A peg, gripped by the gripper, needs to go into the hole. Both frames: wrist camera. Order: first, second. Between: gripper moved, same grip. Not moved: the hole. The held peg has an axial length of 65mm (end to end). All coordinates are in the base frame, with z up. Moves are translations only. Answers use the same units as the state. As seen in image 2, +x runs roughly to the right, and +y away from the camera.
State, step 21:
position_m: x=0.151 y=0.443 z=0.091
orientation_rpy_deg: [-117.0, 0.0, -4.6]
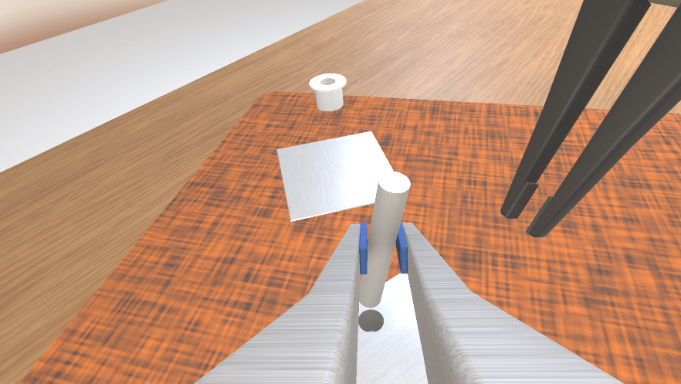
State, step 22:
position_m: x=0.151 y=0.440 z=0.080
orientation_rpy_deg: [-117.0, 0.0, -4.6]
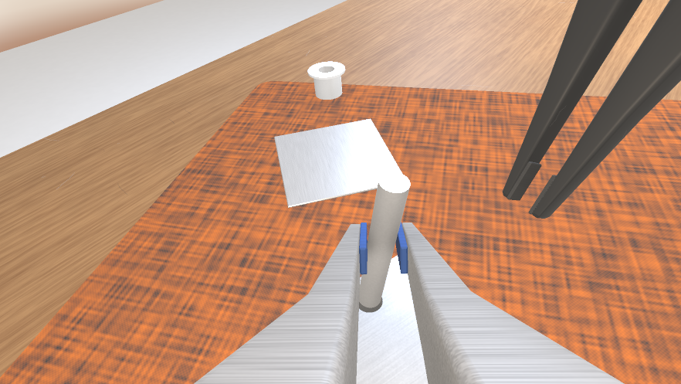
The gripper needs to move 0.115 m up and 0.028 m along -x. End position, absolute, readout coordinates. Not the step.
x=0.123 y=0.440 z=0.195
